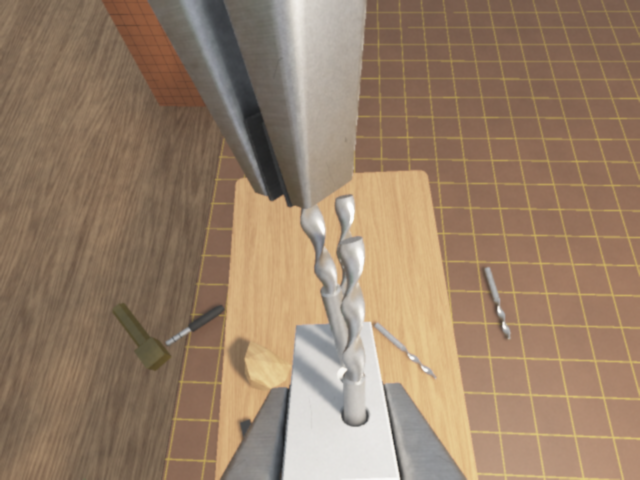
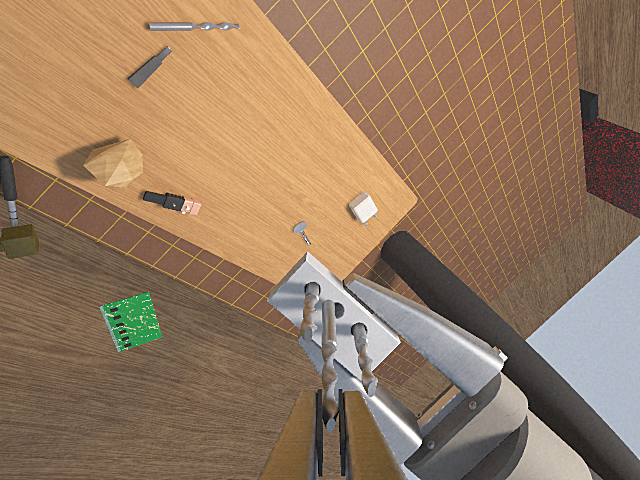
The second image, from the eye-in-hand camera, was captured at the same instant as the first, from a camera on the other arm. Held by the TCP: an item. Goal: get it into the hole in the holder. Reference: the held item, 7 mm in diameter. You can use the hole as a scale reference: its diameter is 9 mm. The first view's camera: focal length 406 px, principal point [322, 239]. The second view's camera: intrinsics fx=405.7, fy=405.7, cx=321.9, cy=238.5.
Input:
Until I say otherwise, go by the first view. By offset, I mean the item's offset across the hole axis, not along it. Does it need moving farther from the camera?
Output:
No.

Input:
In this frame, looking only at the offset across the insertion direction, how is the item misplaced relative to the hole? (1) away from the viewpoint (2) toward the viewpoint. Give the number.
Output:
1

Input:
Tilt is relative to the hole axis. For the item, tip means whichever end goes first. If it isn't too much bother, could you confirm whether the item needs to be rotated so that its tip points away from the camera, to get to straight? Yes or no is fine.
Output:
No

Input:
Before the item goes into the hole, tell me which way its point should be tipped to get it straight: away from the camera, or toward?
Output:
Toward

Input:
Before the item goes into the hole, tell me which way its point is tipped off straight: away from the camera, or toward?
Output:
Away

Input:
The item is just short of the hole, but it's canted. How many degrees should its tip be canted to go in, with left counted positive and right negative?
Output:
+9°

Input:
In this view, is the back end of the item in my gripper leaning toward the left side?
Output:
Yes

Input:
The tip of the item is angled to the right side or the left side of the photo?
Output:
It is angled to the right side.
